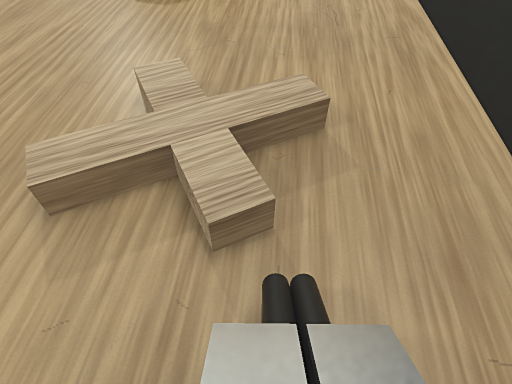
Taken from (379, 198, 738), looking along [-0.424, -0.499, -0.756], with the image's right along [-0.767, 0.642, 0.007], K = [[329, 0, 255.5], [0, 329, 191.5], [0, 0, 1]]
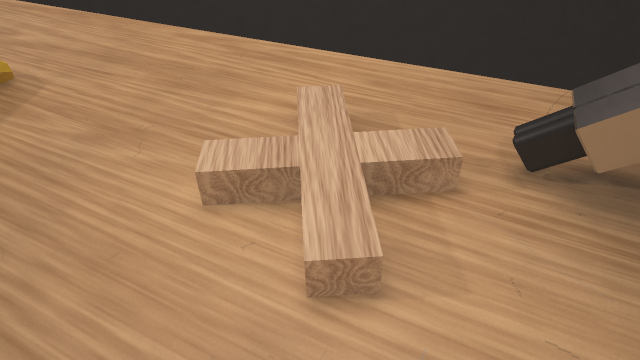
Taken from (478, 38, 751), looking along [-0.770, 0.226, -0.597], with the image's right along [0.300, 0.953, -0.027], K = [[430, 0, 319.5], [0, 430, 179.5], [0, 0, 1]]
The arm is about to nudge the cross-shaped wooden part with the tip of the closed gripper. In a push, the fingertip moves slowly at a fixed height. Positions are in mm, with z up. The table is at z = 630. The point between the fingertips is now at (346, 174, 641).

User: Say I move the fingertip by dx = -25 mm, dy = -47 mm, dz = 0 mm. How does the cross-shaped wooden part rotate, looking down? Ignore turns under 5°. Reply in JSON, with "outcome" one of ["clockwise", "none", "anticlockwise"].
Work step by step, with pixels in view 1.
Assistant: The push goes from (288, 301) to (253, 175).
In view 1, it goes mostly up.
The center of mass is at (192, 135).
The push's line passes right of the center of mass.
Pushing up, right of the center of mass, turns it counterclockwise.
Answer: {"outcome": "anticlockwise"}

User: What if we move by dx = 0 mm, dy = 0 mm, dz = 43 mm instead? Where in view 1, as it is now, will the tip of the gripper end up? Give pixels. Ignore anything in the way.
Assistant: (305, 216)

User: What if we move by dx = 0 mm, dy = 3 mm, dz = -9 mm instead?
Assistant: (292, 319)

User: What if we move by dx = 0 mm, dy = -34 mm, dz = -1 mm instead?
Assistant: (222, 231)
